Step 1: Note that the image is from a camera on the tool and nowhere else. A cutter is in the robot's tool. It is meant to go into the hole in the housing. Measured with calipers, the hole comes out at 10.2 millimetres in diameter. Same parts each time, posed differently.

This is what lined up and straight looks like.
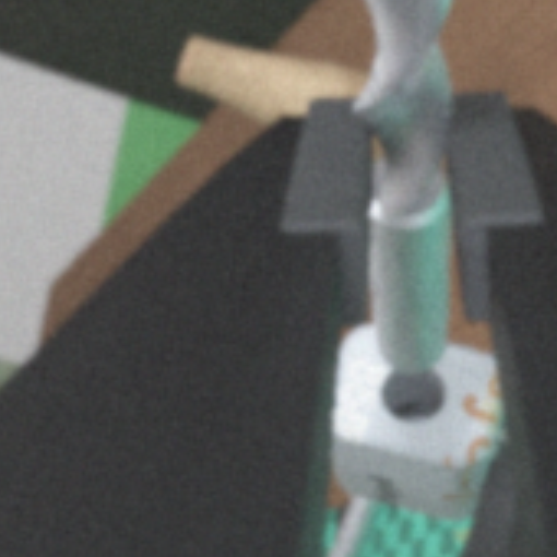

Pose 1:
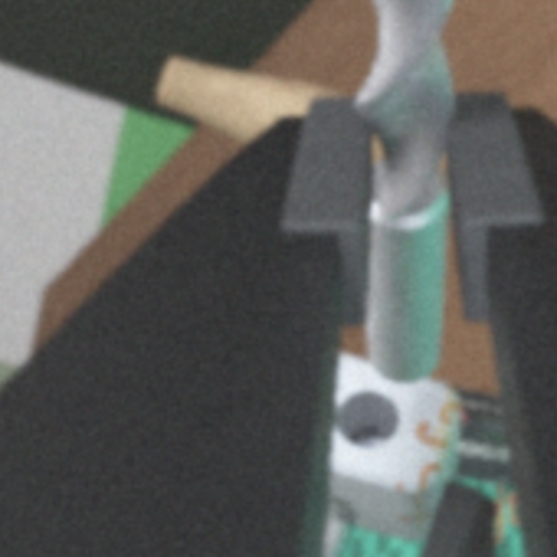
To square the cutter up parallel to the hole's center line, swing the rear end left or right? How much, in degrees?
left, 1°
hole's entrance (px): (367, 419)

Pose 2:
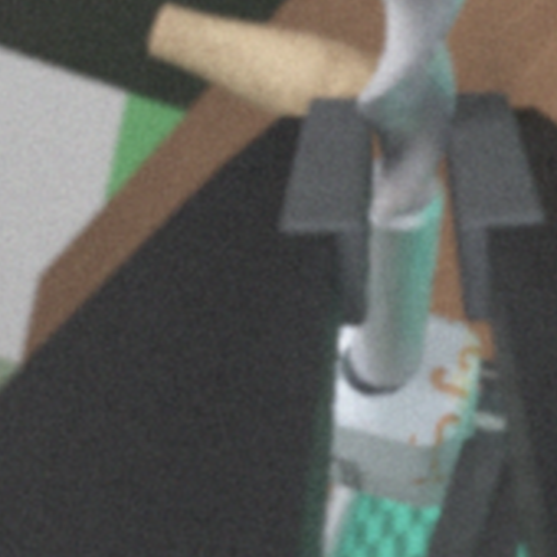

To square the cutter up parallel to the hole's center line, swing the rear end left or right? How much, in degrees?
left, 4°
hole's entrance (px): (376, 364)

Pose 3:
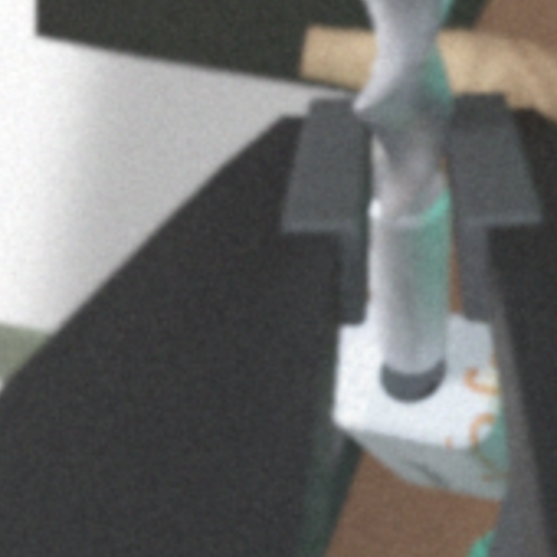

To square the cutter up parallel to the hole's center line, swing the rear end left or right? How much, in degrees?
left, 16°
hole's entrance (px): (412, 371)

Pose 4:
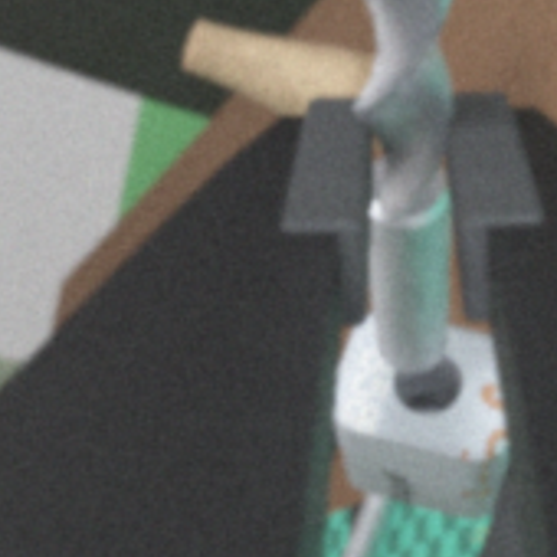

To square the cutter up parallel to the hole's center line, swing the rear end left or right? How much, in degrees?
left, 1°
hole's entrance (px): (428, 382)
